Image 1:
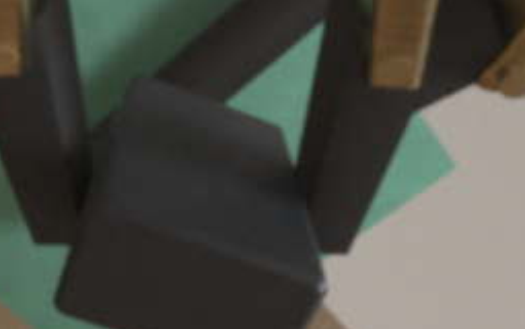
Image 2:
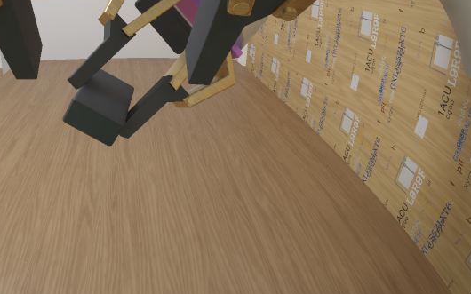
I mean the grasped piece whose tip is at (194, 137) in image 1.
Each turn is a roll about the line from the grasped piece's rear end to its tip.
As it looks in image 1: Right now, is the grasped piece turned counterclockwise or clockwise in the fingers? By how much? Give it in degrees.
Clockwise, 19°
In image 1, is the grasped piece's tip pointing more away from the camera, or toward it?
Away
